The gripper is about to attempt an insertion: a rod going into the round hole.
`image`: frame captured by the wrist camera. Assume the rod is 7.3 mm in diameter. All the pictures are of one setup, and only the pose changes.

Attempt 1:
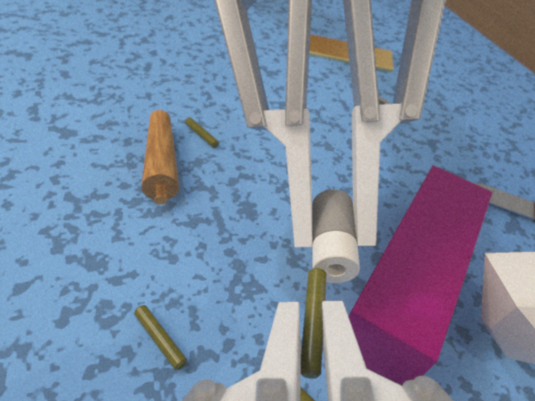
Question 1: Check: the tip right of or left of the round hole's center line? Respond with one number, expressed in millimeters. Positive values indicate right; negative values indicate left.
-7
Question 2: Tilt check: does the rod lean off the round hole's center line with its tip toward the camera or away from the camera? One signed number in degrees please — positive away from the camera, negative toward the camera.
-5
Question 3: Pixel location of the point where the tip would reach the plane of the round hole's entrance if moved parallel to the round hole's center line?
(317, 270)
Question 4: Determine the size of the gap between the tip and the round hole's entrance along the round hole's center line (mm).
0

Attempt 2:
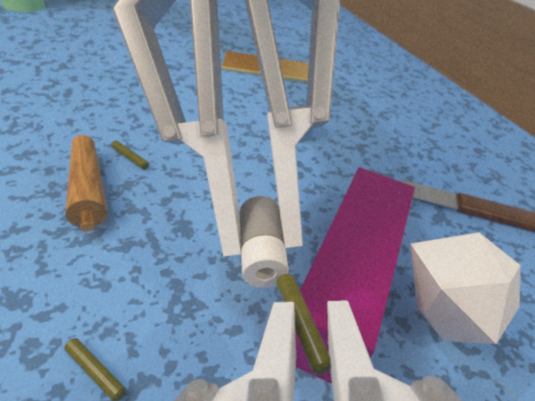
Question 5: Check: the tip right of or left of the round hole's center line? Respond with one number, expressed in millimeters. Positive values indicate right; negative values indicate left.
7
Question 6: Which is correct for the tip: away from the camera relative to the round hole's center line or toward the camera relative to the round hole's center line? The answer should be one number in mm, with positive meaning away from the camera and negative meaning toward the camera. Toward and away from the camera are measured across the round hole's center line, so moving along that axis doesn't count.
2
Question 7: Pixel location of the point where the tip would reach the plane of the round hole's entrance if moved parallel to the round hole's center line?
(283, 274)
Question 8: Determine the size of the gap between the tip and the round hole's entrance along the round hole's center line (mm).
2

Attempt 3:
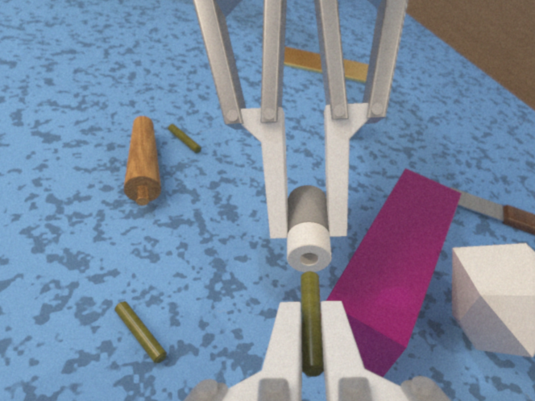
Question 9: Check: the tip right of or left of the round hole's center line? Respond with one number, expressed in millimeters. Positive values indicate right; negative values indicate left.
0
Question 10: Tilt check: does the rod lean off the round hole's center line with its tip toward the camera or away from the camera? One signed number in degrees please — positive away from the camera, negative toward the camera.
0
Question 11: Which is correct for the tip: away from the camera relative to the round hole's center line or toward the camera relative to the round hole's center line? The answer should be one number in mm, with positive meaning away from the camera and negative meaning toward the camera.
0
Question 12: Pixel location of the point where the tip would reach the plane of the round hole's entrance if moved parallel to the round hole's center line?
(309, 259)
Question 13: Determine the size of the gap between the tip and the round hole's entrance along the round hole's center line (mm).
8

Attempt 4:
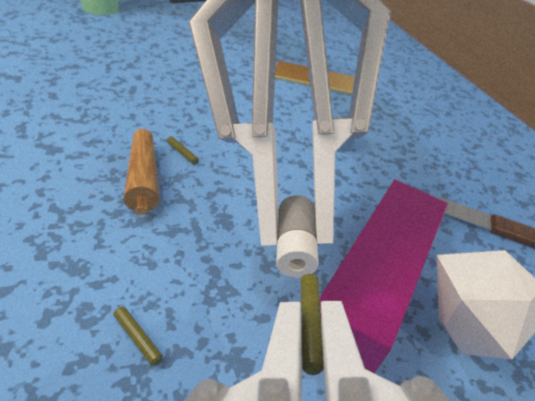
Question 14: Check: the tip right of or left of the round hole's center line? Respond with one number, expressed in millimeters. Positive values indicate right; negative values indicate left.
5
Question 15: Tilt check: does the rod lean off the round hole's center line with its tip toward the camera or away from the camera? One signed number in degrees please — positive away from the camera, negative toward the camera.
3
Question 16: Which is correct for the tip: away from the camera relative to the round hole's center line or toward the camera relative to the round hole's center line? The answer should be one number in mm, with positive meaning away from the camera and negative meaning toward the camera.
-7
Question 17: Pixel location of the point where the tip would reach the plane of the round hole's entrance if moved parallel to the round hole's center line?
(308, 254)
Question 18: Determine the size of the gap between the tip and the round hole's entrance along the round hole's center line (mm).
13

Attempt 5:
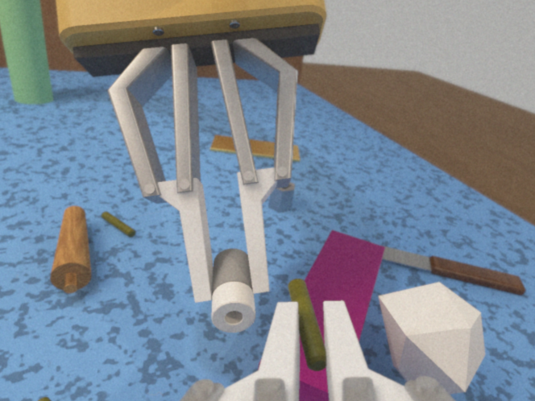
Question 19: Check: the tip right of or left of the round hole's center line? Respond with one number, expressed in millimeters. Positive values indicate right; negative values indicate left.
27
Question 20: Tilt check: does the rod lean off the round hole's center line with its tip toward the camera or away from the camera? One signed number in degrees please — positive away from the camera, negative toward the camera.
0
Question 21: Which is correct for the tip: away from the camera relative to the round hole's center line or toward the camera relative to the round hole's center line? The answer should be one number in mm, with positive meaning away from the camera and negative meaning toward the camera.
-14
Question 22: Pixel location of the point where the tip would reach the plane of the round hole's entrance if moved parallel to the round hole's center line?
(296, 282)
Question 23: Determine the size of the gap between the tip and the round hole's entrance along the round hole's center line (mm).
0

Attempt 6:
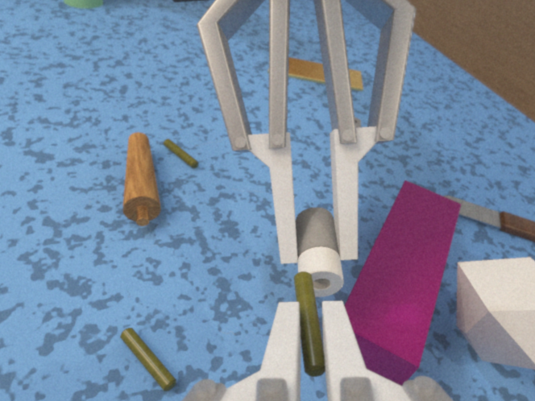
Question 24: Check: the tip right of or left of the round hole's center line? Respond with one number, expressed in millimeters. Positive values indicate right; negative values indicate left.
-7
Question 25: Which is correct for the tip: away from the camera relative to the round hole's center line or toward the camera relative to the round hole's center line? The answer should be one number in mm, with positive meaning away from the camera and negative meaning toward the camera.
-8
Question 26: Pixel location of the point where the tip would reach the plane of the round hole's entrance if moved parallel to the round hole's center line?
(302, 274)
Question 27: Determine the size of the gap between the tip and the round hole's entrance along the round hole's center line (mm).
0
